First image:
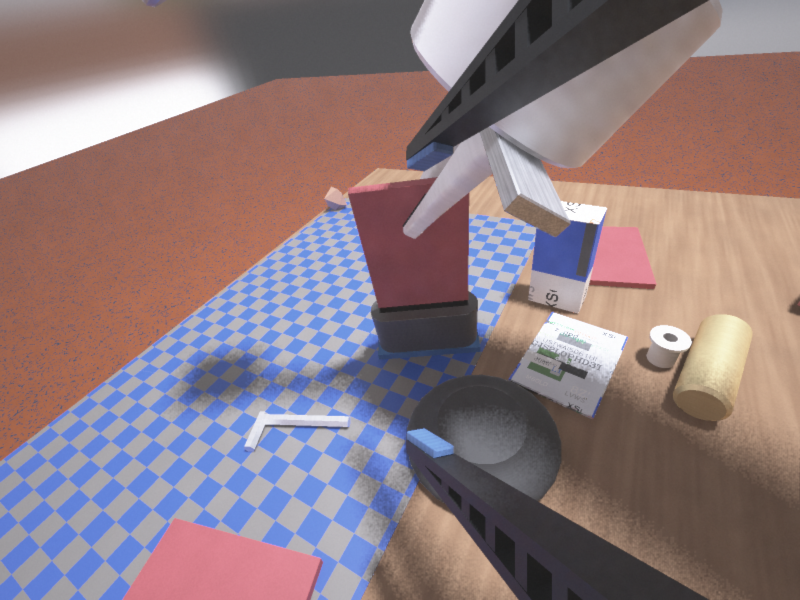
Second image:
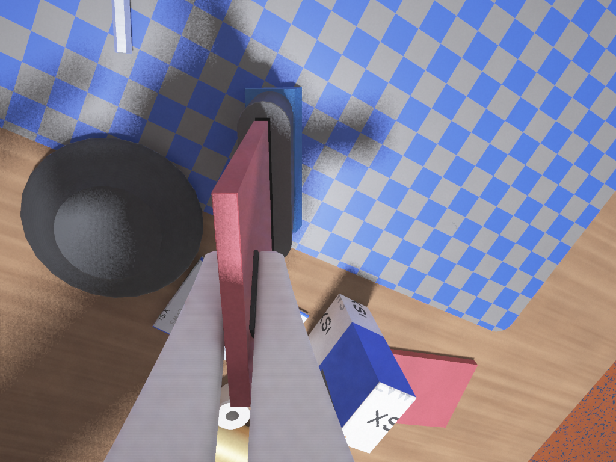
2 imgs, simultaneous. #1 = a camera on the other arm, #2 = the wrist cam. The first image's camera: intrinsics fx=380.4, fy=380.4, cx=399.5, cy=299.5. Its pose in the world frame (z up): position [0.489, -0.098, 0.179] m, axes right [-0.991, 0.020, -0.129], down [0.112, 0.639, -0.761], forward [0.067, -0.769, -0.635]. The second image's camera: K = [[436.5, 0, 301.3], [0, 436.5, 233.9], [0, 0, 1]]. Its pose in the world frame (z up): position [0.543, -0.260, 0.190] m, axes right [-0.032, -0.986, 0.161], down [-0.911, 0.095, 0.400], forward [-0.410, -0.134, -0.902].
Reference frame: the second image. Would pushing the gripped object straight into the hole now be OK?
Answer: Yes. It's lined up and straight, so guide it straight in.
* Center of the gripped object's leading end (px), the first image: [422, 301]
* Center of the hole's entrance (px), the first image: [423, 305]
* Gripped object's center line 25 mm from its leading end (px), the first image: [418, 271]
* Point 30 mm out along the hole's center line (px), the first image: [418, 270]
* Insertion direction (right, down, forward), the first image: [0.13, 0.64, 0.75]
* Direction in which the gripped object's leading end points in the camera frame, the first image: [0.13, 0.65, 0.75]
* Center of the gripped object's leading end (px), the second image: [263, 192]
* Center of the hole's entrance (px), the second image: [265, 188]
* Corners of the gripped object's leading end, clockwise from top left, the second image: [254, 120], [267, 120], [272, 255], [259, 255]
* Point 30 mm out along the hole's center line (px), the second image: [257, 217]
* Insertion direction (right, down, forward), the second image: [0.01, -0.41, 0.91]
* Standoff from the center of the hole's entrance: 4.6 mm
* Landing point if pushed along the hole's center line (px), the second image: [264, 188]
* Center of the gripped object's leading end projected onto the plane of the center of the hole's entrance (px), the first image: [423, 306]
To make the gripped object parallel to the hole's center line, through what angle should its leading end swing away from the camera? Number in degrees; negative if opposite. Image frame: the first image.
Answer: 0
